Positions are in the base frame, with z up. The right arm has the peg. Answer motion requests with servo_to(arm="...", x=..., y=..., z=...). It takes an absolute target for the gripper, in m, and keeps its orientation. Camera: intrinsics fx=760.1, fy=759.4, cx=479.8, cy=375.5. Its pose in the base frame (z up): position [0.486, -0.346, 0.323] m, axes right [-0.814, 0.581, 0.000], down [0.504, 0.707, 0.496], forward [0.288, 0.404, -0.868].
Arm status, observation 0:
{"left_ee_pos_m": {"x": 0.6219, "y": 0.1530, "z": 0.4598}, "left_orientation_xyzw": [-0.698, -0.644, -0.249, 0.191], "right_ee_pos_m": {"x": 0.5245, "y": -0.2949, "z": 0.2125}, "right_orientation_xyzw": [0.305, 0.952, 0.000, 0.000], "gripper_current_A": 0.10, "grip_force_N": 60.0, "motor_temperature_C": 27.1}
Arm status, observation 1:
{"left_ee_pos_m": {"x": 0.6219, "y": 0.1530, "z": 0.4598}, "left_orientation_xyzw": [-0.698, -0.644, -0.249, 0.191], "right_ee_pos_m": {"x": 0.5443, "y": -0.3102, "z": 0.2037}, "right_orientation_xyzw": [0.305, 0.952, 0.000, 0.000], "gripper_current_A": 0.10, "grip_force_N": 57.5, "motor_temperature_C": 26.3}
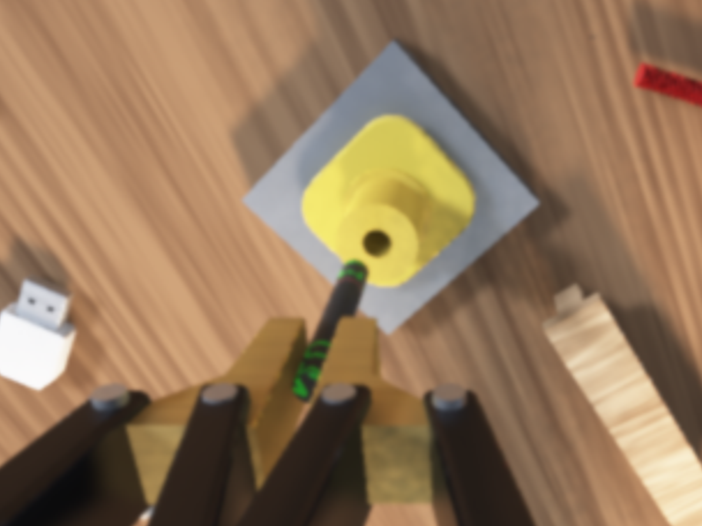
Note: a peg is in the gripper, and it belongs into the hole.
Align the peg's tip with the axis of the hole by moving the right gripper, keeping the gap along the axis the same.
servo_to(arm="right", x=0.5410, y=-0.3094, z=0.2037)
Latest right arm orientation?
[0.305, 0.952, 0.000, 0.000]
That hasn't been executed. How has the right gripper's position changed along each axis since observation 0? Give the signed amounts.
{"x": 0.0198, "y": -0.0153, "z": -0.0088}
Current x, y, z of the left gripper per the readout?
{"x": 0.6219, "y": 0.1530, "z": 0.4598}
